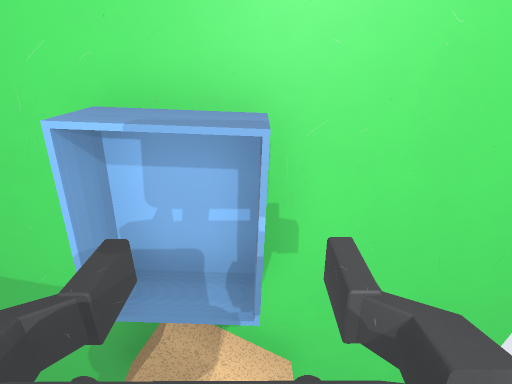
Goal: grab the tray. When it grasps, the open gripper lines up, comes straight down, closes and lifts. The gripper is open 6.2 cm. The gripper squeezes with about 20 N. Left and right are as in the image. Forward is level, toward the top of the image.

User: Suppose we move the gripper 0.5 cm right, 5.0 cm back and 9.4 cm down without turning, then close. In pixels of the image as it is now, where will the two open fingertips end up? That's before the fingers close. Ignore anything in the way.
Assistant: (205, 238) and (297, 238)

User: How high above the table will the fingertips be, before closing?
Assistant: 3.8 cm

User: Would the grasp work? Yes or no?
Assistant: Yes

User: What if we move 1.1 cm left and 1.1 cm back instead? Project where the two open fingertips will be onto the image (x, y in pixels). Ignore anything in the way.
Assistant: (106, 288) and (289, 286)

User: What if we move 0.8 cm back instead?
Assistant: (137, 280) and (322, 278)

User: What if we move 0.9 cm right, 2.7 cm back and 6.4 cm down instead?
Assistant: (201, 232) and (313, 231)

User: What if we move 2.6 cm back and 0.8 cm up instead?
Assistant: (136, 340) and (323, 339)

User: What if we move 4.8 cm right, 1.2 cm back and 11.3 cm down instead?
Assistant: (269, 175) and (360, 174)

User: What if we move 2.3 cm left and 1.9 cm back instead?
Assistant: (78, 306) and (255, 304)

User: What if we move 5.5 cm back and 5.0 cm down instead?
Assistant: (184, 289) and (297, 288)
